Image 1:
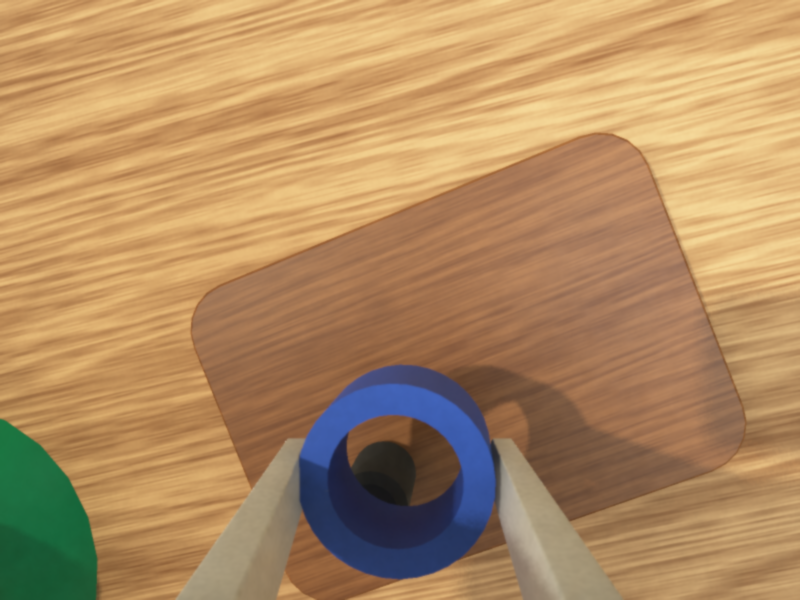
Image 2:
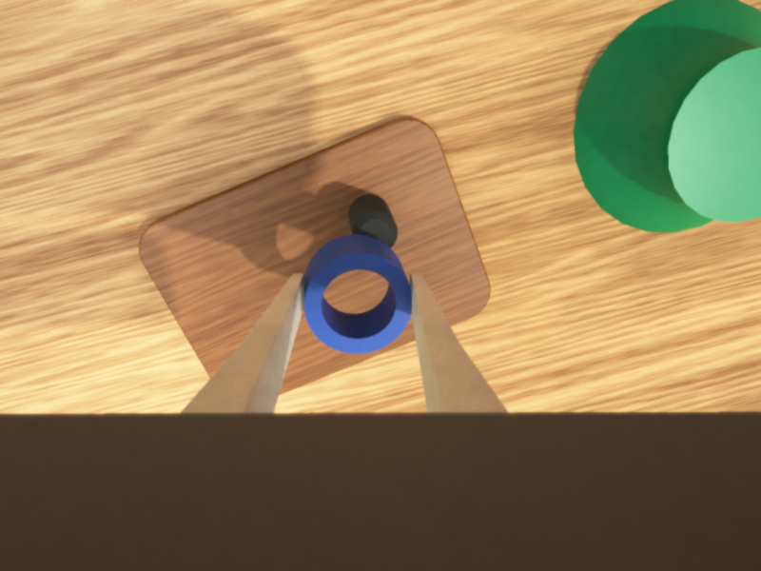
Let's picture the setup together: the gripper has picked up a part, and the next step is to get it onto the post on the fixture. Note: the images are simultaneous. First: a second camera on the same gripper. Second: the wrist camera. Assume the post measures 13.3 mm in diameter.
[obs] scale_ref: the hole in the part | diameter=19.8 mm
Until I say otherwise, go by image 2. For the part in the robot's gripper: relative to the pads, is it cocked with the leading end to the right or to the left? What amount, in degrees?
left, 5 degrees
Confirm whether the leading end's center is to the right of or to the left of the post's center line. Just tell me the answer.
left
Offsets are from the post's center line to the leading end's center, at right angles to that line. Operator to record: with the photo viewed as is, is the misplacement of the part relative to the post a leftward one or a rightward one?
Leftward
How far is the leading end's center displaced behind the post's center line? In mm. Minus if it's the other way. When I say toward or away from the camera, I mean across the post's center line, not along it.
10.8
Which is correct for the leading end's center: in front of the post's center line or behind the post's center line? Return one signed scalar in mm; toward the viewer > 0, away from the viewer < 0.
-10.8
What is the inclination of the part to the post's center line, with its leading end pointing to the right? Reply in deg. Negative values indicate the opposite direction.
0
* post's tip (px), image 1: [370, 511]
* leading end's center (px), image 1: [404, 448]
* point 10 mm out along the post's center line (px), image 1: [361, 533]
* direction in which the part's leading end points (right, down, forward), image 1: [0.09, -0.06, 0.99]
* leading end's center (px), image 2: [354, 282]
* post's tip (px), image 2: [375, 235]
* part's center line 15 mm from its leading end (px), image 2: [358, 302]
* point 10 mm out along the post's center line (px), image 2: [379, 246]
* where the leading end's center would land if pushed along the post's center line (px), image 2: [353, 276]
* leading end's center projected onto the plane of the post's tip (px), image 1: [406, 441]
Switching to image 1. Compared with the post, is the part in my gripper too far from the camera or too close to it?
It's too close to the camera.
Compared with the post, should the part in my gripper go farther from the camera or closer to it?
It should go farther from the camera.
